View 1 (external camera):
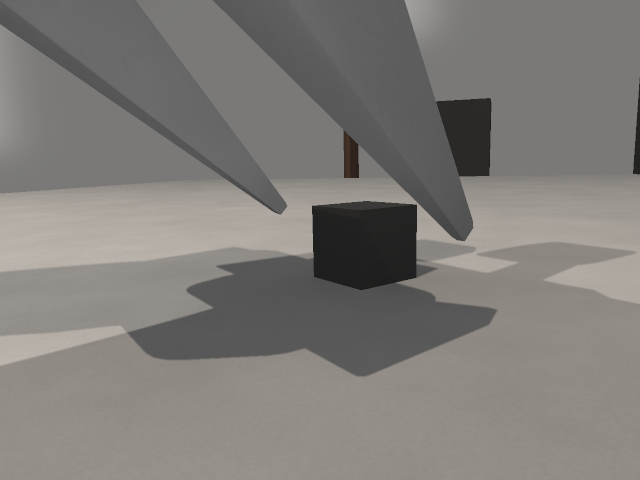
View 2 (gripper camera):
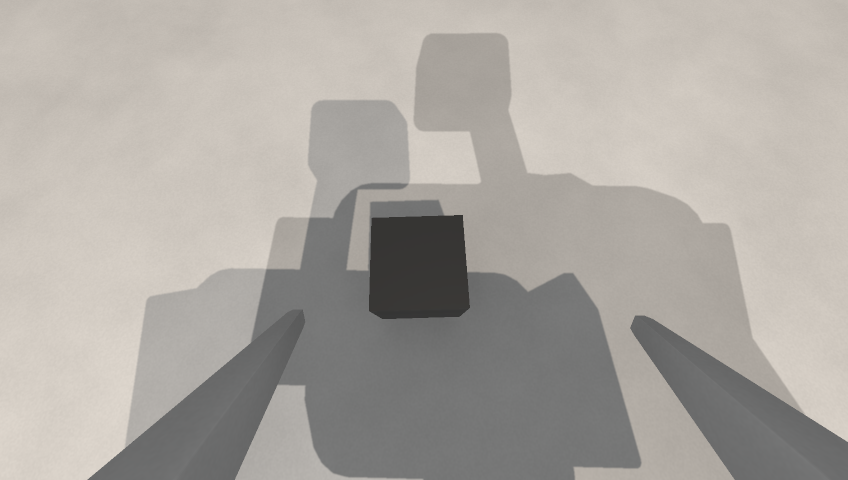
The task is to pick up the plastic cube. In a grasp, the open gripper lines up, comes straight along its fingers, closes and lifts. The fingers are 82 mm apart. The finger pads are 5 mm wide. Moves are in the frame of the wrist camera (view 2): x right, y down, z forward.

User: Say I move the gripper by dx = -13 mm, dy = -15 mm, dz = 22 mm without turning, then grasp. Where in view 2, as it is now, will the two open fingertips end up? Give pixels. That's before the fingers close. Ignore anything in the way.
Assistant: (291, 253) and (546, 257)

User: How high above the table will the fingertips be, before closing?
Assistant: 7 mm

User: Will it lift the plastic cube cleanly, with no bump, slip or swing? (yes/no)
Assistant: yes

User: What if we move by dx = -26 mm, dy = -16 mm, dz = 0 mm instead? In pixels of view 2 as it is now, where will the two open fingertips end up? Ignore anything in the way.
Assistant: (202, 250) and (528, 255)
